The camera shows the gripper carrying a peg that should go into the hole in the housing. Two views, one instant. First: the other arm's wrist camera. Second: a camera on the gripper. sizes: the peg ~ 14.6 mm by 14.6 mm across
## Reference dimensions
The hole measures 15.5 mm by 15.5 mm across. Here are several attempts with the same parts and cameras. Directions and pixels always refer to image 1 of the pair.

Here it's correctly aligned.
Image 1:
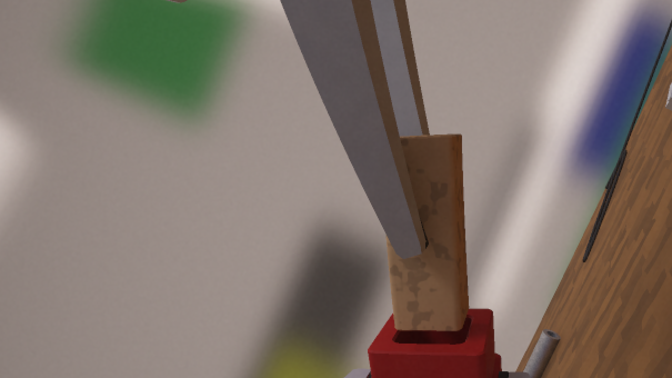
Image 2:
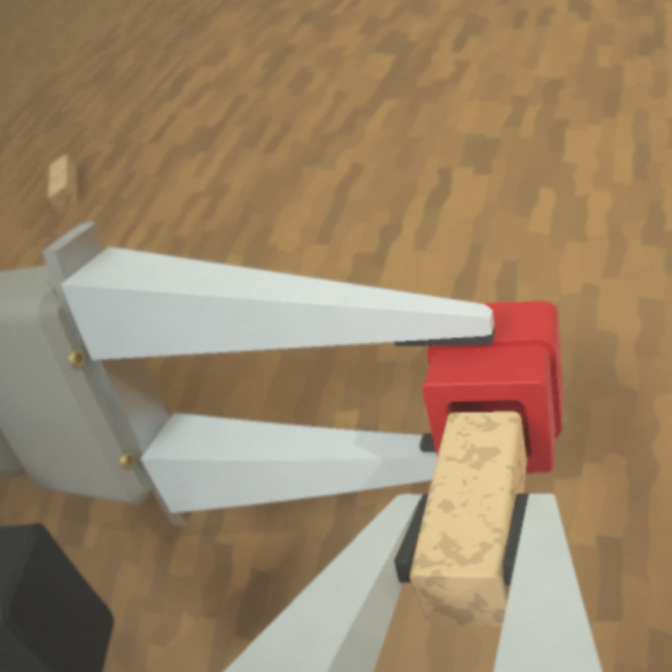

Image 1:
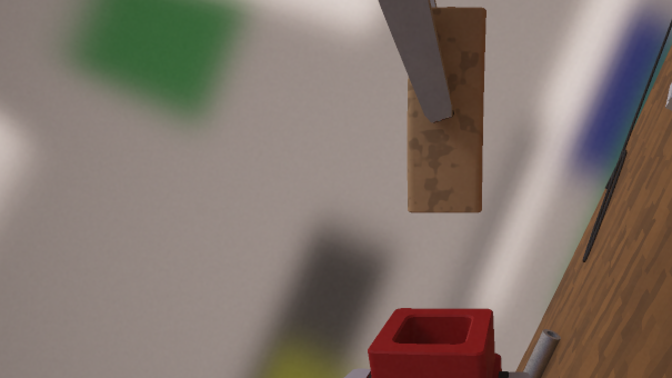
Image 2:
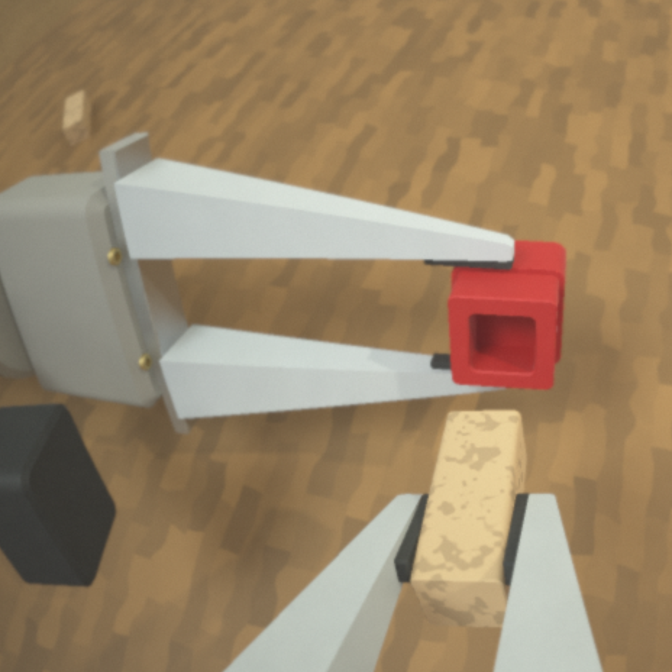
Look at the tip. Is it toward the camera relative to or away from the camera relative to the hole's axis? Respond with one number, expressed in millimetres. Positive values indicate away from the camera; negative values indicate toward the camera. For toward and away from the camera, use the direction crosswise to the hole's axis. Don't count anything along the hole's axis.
-1.0
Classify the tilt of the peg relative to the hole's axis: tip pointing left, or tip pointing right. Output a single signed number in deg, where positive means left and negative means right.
2
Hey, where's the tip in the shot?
[446, 206]

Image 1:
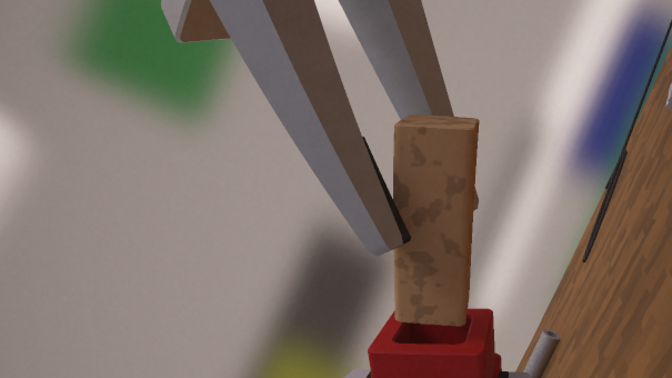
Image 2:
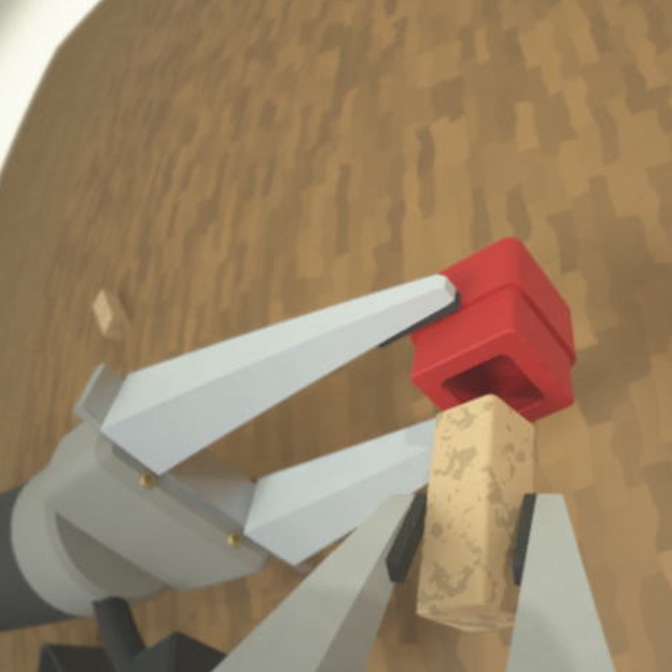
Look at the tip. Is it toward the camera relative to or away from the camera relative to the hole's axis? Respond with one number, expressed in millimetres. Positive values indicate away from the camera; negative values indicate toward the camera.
-2.5
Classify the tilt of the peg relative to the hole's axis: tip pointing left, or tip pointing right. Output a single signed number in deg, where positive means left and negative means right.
4
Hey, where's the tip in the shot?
[433, 307]

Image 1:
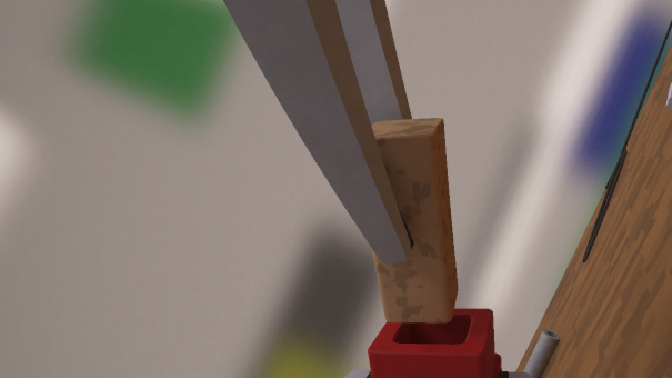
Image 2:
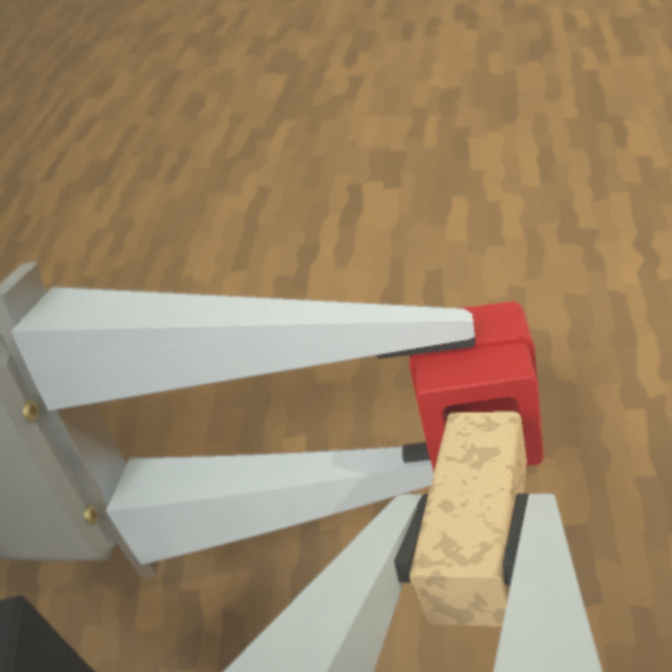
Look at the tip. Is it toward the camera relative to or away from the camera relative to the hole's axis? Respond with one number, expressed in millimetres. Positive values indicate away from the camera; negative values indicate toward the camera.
1.2
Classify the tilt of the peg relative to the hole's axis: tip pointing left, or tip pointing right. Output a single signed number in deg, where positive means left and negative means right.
-3
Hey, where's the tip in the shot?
[423, 304]

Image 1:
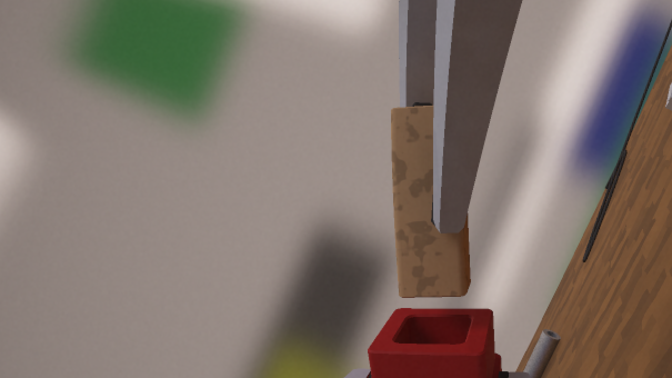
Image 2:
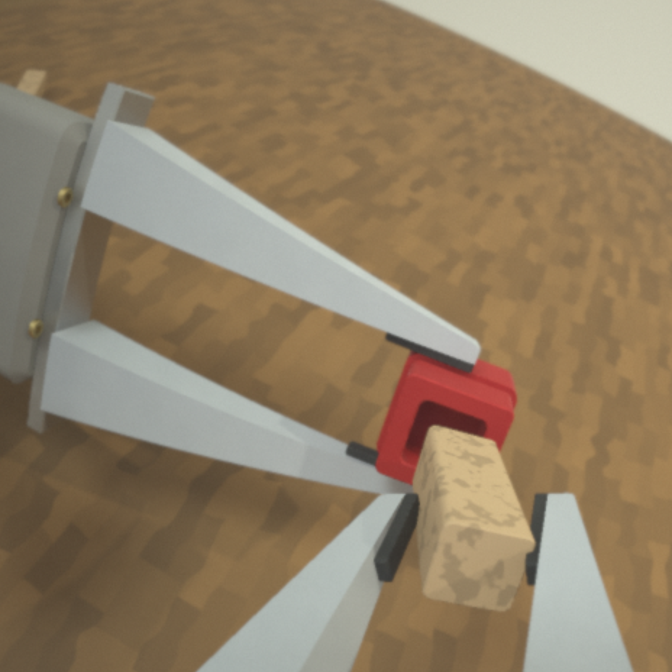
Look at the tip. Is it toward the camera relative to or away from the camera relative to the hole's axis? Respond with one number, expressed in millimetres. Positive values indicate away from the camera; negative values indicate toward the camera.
2.7
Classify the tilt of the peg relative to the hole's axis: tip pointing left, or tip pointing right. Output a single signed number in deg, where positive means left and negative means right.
1
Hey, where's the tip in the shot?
[436, 290]

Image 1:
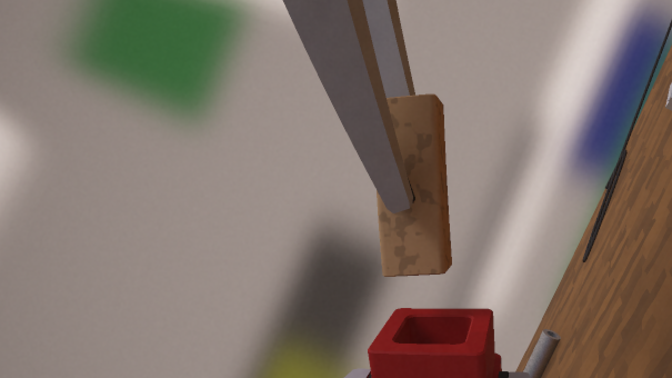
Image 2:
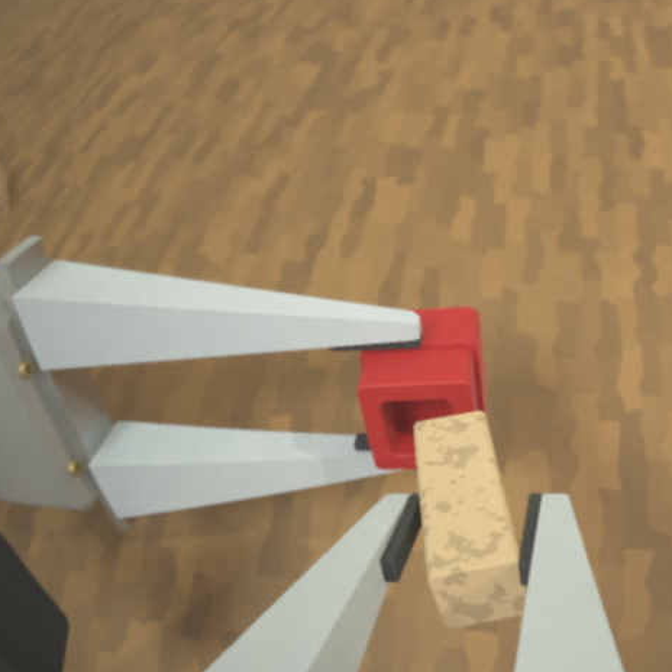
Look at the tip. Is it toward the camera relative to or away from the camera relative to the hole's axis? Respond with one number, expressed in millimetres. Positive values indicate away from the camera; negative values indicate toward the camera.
9.6
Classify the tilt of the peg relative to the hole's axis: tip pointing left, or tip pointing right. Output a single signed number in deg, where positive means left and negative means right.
0
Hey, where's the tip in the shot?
[418, 270]
